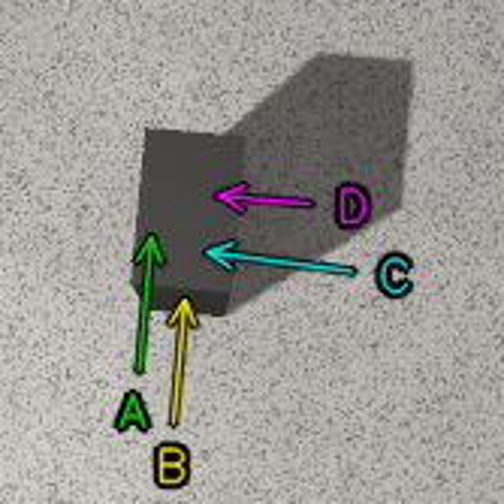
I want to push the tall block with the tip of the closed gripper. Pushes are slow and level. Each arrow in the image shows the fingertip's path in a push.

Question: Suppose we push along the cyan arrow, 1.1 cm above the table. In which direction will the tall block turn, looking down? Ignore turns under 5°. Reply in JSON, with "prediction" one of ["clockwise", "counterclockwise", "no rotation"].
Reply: {"prediction": "no rotation"}
